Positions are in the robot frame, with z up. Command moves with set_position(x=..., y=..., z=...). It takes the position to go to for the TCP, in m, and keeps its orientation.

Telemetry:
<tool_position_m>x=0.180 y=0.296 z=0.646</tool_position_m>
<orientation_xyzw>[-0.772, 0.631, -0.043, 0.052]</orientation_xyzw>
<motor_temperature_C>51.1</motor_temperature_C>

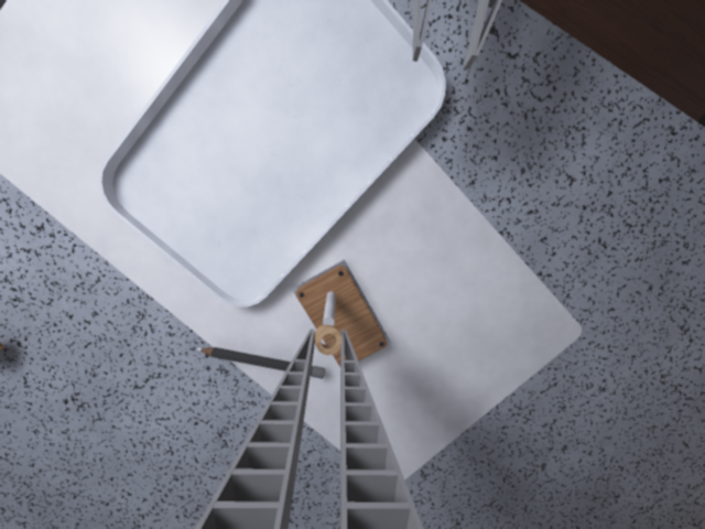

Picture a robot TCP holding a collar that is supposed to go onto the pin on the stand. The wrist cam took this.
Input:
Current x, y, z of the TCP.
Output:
x=0.180 y=0.296 z=0.646

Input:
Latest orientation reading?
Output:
[-0.772, 0.631, -0.043, 0.052]
